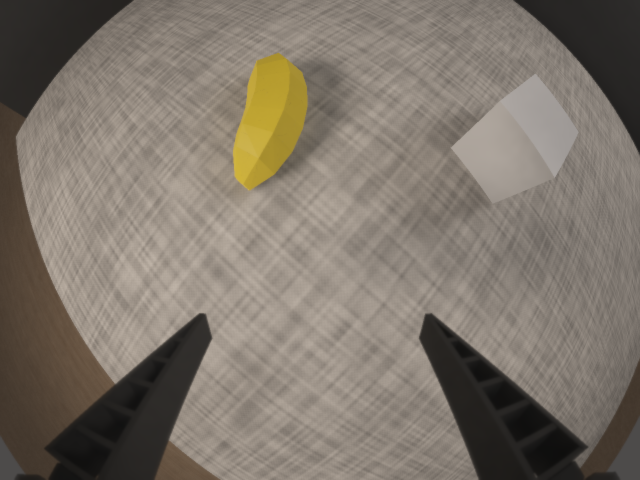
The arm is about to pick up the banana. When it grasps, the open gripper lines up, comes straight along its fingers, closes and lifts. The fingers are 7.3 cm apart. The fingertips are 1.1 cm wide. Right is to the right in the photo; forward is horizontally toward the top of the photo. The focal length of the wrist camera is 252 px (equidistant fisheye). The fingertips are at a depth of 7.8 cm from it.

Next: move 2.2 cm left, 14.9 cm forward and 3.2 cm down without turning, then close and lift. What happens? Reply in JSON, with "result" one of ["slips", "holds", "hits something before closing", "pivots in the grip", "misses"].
{"result": "slips"}
